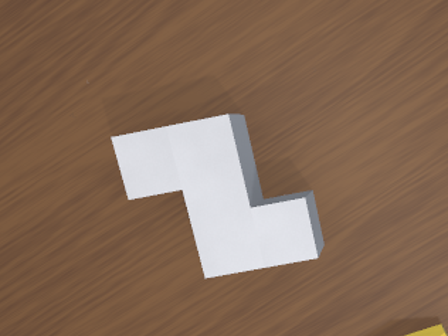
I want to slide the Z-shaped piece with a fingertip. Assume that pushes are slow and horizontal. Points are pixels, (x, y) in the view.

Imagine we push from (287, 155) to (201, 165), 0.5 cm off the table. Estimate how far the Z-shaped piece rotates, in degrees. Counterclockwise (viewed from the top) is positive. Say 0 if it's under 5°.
25

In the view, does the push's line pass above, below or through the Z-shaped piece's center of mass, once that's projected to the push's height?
Above it

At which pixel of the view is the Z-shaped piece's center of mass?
(225, 194)

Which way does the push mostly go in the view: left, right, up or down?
left
